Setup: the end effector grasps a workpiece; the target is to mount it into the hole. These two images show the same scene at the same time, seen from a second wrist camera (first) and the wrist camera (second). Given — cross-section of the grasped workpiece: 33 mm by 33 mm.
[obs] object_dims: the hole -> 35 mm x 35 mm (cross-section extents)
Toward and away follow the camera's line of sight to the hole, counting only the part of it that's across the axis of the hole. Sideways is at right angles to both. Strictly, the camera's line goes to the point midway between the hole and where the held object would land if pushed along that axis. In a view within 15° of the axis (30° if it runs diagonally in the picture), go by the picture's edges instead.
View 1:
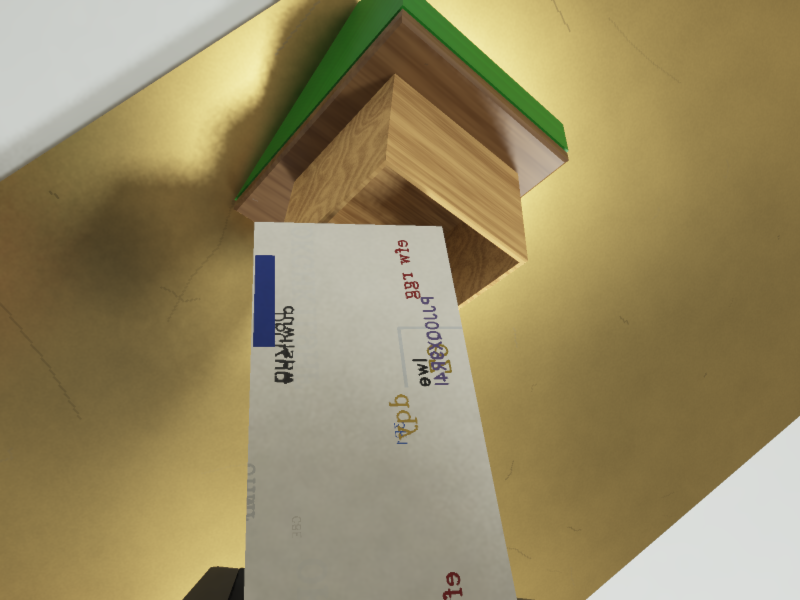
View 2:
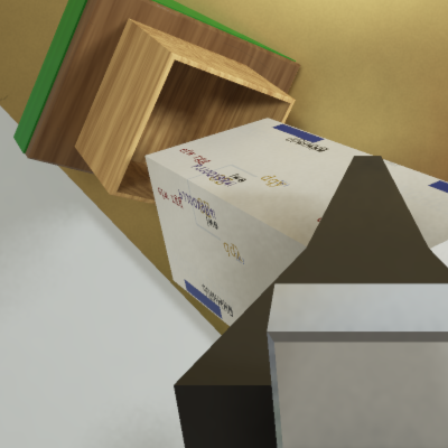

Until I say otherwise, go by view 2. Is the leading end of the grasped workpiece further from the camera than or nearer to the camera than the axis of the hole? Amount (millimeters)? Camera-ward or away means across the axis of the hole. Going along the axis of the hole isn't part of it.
8.1 mm further

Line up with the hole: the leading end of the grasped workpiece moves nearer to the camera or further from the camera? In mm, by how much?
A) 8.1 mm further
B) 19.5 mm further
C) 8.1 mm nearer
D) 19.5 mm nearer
C

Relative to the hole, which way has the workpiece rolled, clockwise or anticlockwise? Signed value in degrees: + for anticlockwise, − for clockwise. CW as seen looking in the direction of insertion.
32.2

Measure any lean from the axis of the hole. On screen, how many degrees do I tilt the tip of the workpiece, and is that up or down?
8.9°, up

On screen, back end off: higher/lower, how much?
Higher, 8.9°

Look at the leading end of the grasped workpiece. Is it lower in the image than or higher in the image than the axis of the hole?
Lower

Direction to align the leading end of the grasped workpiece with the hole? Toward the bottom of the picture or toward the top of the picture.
Up
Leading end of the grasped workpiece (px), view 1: (343, 283)
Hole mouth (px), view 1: (397, 265)
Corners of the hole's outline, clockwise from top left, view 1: (280, 268), (386, 165), (519, 262), (406, 342)
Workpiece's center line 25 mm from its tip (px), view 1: (351, 395)
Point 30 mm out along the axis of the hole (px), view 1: (389, 383)
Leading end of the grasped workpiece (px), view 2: (221, 198)
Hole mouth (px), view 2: (207, 145)
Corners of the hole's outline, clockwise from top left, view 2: (174, 59), (290, 103), (235, 219), (116, 191)
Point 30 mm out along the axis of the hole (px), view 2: (262, 197)
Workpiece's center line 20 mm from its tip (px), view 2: (261, 220)
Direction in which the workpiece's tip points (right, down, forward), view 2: [-0.61, -0.25, 0.75]
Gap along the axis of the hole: 8.8 mm
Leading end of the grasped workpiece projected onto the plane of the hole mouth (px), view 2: (206, 183)
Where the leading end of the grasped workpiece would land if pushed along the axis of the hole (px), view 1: (347, 253)
